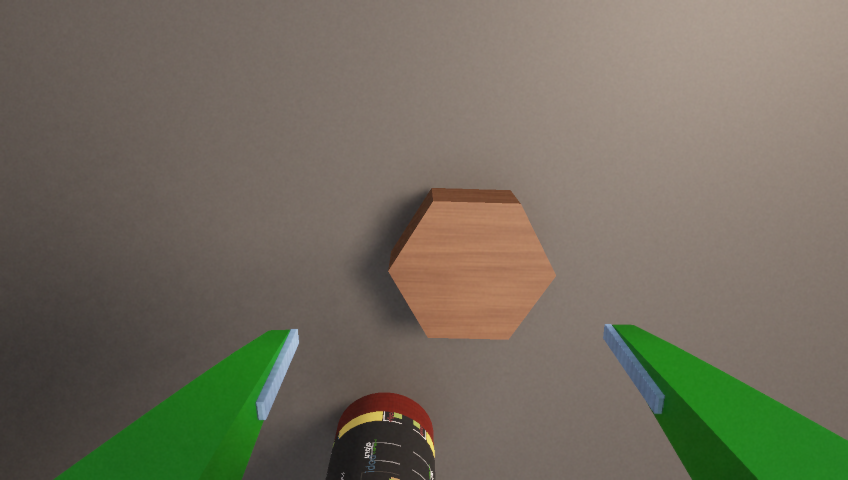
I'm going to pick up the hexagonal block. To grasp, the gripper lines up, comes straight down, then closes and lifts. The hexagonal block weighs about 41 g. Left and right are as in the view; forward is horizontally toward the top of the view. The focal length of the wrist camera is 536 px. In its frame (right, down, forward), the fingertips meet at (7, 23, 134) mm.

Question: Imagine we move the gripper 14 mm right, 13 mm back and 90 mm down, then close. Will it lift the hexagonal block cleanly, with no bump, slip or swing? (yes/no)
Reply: yes

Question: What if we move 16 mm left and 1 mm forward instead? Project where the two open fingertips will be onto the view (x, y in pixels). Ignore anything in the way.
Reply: (234, 333) and (539, 329)

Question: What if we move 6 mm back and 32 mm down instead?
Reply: (321, 304) and (567, 301)

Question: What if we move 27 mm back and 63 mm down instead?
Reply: (339, 319) and (540, 316)

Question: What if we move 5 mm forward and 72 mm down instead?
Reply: (338, 231) and (541, 228)

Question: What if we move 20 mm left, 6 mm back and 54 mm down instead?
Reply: (275, 276) and (494, 273)

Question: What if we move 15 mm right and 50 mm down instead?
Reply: (373, 264) and (597, 260)

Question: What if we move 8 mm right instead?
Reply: (331, 335) and (635, 330)
